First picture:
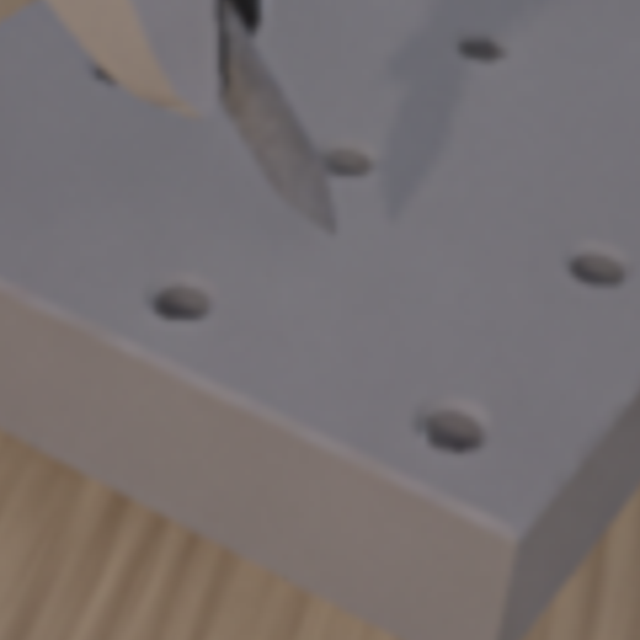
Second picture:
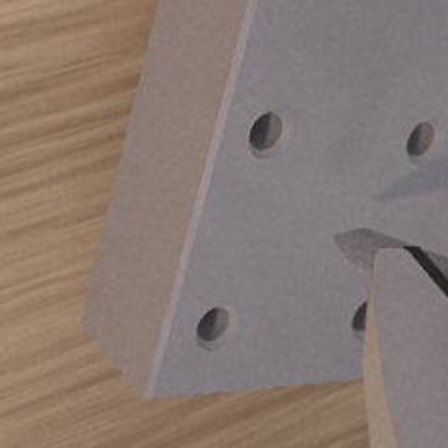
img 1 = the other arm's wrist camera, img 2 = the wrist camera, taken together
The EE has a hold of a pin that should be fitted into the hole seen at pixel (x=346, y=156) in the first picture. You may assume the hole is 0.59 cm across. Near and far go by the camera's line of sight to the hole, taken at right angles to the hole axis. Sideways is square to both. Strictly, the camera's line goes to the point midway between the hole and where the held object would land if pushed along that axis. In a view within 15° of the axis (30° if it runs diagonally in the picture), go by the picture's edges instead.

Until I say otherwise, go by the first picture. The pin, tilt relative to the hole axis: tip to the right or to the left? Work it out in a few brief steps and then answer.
Tip at x=332, y=232
20 mm back along its center line: x=249, y=94
If it were straight, that would be at x=347, y=59
The difference has a component of 94.8 px to the left
At about 10.89 px/mm, that's 94.8 / 10.89 = 8.7 mm
Its tail end leans asin(8.7 / 20) = 26° that way, so its tip points to the right
Answer: Right

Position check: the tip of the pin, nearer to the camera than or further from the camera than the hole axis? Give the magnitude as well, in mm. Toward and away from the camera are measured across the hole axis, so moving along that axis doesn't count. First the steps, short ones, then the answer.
The first picture: tip at x=332, y=232, hole at x=346, y=156
The second picture: tip at x=336, y=237, hole at x=425, y=141
Let g be the gap along the axis, d the offset away from the first picture's camera, and s the offset to the right in the first picture
s ≈ -0.7 mm
In the first picture it looks -7.6 mm out along the axis: 0.83 g + 0.56 d = -7.6
In the second picture it looks 17.8 mm across the axis (down is positive): -0.71 d + 0.7 s = 17.8
Solving: g = 8.2 mm, d = -25.8 mm
Answer: Nearer, 25.8 mm

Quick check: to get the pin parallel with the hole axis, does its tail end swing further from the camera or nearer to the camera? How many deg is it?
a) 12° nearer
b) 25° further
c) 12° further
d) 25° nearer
c
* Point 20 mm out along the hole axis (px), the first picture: x=360, y=1
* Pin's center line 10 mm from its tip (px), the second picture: x=370, y=251
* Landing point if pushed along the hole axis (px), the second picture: x=294, y=209
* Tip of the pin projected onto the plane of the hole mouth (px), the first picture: x=326, y=299

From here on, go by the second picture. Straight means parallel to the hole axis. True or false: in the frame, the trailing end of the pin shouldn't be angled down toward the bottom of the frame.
False

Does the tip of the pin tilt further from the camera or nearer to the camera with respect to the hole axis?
Further

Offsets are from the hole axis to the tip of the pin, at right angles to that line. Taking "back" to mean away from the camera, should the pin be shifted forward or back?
back

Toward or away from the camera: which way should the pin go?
Away from the camera
